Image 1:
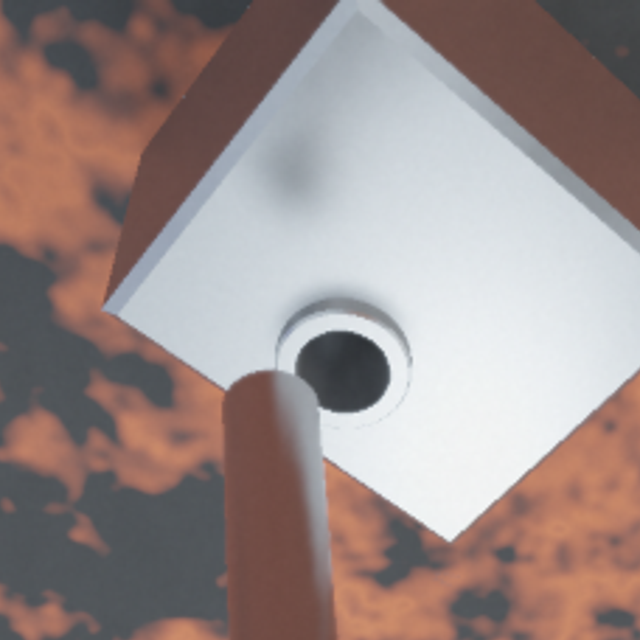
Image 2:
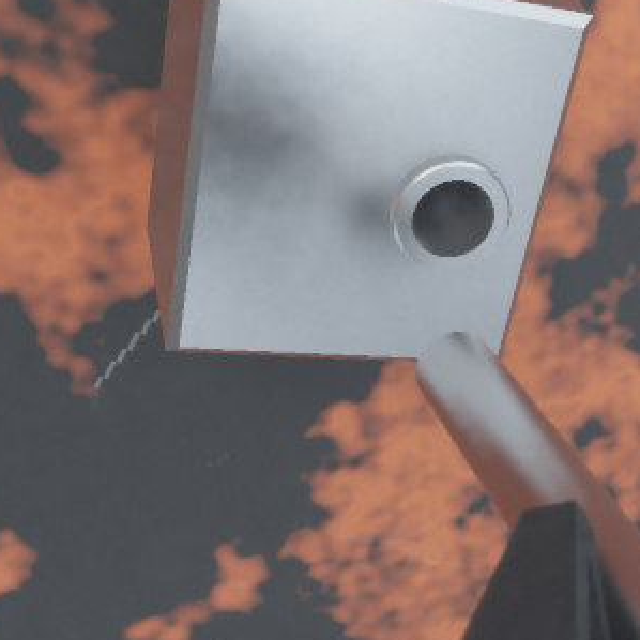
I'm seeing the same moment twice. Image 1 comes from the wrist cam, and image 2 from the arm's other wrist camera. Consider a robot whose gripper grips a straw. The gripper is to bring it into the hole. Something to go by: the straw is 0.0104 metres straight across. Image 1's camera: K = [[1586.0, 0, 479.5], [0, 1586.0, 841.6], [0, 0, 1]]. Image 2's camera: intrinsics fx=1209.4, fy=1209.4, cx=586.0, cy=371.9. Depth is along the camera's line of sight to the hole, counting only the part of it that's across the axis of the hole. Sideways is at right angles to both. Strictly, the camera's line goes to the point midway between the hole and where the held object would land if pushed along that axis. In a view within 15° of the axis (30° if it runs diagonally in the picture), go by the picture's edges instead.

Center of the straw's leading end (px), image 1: (270, 408)
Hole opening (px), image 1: (342, 372)
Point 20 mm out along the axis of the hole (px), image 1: (335, 474)
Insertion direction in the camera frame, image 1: [-0.01, -0.77, 0.64]
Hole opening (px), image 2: (453, 219)
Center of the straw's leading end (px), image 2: (455, 368)
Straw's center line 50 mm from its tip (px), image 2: (613, 586)
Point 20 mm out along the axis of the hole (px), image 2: (495, 288)
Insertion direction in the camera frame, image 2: [-0.35, -0.53, 0.77]
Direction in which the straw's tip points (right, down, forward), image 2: [-0.39, -0.41, 0.83]
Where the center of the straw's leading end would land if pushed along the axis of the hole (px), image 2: (415, 288)
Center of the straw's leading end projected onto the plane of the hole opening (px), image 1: (283, 300)

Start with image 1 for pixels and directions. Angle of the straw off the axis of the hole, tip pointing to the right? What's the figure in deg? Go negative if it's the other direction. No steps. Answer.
-7

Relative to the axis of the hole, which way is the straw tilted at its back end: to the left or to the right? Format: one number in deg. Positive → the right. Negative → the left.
7

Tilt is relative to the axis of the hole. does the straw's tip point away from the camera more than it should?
no

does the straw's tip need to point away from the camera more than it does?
yes

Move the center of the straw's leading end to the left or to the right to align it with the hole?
Right

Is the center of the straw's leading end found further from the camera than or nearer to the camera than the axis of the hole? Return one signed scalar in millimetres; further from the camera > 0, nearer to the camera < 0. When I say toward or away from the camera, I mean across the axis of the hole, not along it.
-9

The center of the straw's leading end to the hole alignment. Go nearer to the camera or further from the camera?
Further
